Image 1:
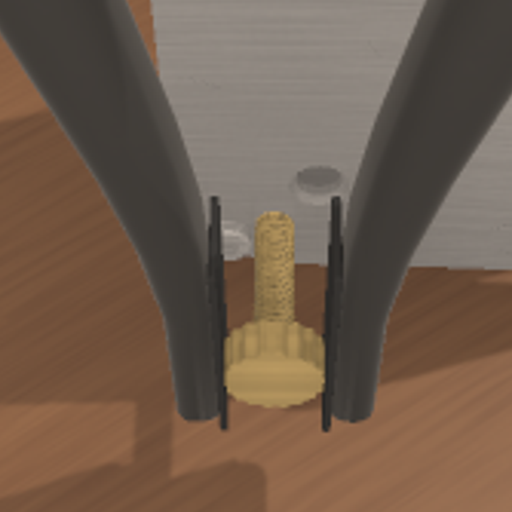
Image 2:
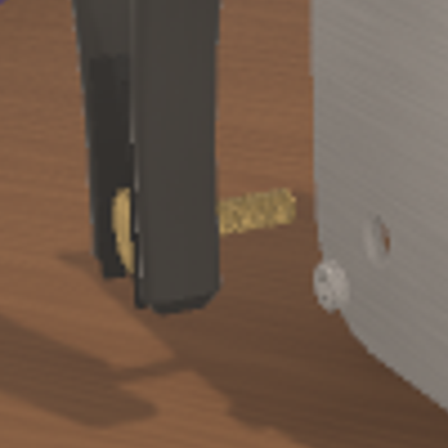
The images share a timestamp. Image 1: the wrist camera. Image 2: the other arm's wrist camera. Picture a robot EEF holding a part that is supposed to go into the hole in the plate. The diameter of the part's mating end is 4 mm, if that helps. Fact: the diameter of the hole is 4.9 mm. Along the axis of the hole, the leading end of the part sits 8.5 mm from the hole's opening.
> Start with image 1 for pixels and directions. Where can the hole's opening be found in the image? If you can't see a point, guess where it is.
(319, 186)
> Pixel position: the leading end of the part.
(274, 222)
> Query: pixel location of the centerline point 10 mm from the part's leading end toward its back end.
(274, 302)
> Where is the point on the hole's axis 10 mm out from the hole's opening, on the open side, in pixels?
(321, 258)
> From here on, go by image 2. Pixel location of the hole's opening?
(376, 239)
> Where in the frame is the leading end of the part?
(288, 205)
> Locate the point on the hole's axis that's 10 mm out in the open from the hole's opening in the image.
(295, 254)
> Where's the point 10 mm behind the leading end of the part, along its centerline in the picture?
(205, 220)
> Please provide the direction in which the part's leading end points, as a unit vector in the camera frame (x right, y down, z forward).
[0.91, -0.17, 0.37]
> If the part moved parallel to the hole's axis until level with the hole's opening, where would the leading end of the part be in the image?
(356, 193)
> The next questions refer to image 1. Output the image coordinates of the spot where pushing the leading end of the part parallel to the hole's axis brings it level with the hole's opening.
(274, 161)
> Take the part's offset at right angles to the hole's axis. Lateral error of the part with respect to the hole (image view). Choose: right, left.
Left
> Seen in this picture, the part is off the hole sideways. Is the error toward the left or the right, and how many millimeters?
Toward the left, 4.7 mm
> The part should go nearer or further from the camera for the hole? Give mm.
Further, 4.2 mm.
